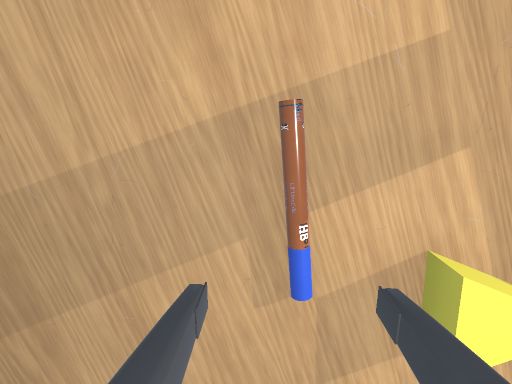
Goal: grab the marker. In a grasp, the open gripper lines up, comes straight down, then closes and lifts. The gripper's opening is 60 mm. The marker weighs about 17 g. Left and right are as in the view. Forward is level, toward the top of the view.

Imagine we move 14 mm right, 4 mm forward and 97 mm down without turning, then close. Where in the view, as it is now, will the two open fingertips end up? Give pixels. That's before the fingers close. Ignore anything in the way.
(256, 209) and (344, 210)

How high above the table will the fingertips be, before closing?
13 mm

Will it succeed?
No.

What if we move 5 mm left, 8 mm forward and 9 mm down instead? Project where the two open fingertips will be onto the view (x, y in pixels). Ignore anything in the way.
(199, 262) and (358, 266)

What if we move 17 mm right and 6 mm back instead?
(253, 310) and (422, 314)

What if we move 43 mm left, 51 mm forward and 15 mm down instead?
(94, 148) and (255, 149)

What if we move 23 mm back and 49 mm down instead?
(227, 282) and (338, 284)
